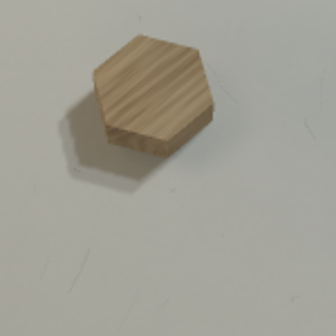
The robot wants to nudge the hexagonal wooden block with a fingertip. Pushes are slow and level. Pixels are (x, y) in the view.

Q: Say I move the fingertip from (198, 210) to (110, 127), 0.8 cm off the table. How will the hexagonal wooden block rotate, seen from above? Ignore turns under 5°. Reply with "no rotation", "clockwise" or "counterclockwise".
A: clockwise
